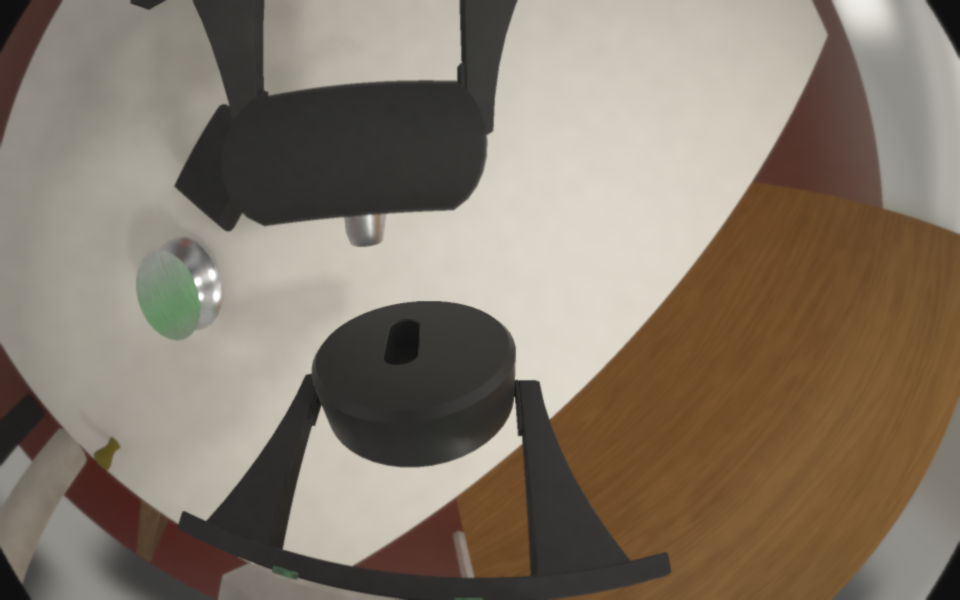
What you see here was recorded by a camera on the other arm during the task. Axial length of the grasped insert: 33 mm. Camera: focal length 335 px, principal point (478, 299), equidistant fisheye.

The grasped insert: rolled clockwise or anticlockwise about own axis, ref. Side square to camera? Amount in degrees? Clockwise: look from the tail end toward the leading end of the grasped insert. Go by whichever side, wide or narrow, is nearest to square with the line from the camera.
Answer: Clockwise, 6 deg
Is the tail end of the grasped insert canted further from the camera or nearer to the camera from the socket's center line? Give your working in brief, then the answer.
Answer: If it were straight, the grasped insert would be seen about 78° from end-on
It's seen about 72° from end-on
Its tail end leans 78 - 72 = 6° nearer to the camera, so its leading end points further from the camera
Final answer: Nearer
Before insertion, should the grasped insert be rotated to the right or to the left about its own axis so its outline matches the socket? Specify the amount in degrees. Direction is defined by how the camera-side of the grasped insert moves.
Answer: Left, 6 deg
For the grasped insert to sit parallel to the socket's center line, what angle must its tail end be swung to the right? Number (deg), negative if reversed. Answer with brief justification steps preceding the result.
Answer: Leading end at (369, 232)
30 mm back along its center line: (362, 105)
If it were straight, that would be at (357, 107)
The difference has a component of 5.5 px to the right
At about 4.46 px/mm, that's 5.5 / 4.46 = 1.2 mm
Its tail end leans asin(1.2 / 30) = 2° that way, so its leading end points to the left
Final answer: -2
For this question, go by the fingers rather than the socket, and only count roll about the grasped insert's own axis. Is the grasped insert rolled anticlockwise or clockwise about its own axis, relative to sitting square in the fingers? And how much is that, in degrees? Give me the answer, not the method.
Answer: 0 deg
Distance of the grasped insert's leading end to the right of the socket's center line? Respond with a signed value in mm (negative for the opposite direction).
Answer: -4.6
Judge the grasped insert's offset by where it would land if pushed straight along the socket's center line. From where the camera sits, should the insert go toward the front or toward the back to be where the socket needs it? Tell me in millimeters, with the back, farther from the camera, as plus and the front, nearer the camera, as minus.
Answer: +2.9 mm
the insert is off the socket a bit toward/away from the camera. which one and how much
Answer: toward, 2.9 mm
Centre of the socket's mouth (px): (402, 339)
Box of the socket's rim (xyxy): [383, 319, 419, 363]
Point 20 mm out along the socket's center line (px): (392, 273)
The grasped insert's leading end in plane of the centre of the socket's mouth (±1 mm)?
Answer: No
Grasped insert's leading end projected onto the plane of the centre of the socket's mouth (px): (387, 347)
